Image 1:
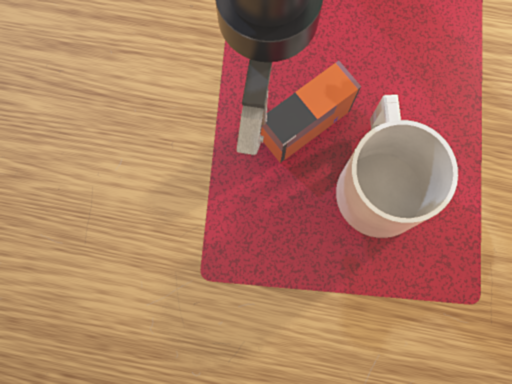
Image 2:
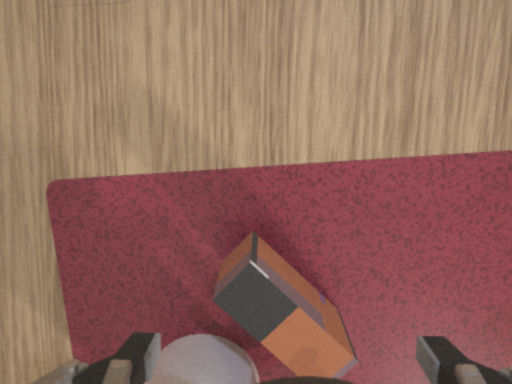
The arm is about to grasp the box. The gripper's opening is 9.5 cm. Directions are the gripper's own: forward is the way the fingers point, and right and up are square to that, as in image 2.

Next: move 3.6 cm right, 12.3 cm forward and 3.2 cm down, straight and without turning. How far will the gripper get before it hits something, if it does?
About 8.9 cm
